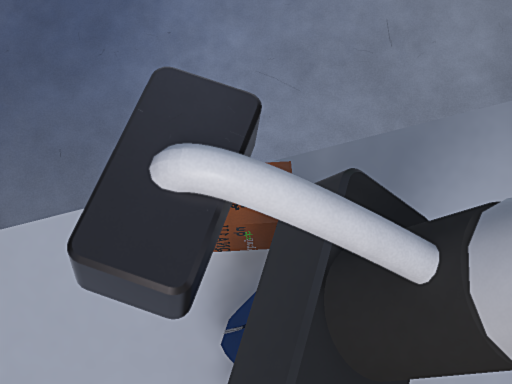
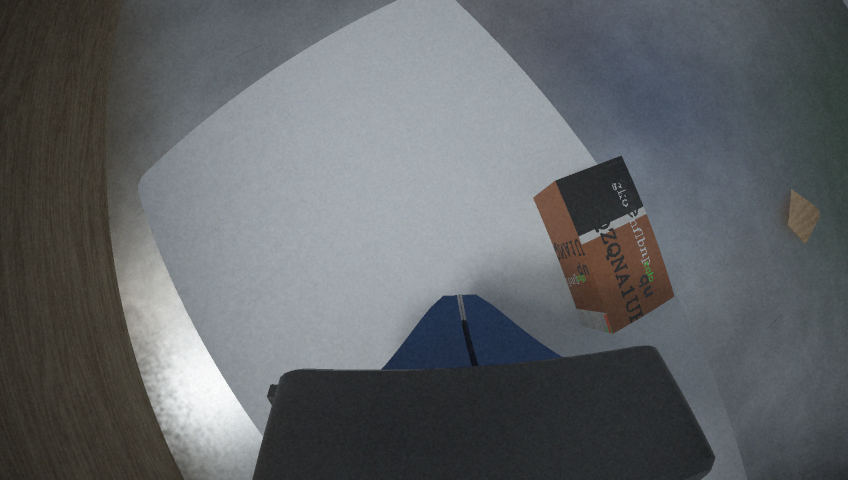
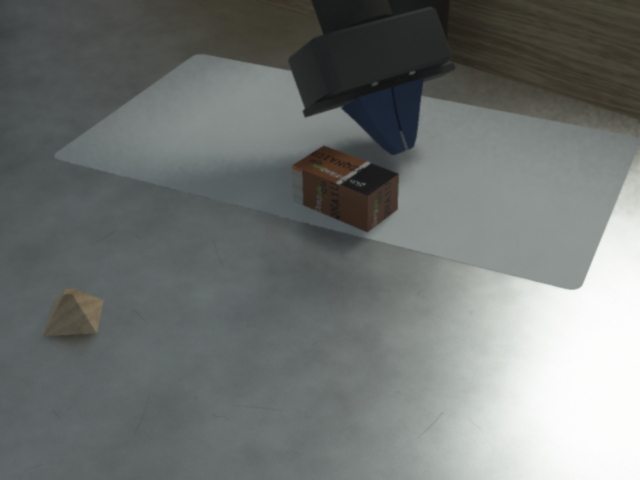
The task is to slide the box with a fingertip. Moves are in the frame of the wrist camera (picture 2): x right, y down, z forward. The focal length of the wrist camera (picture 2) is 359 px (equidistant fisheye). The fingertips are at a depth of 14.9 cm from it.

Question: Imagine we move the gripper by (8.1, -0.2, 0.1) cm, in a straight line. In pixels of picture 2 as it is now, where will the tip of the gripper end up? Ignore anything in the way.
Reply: (625, 294)

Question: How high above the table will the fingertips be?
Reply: 1.2 cm

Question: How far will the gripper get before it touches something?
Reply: About 4.2 cm

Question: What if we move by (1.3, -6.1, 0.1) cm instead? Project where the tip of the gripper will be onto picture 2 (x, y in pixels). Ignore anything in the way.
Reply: (488, 162)

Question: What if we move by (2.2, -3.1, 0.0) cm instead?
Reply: (511, 232)
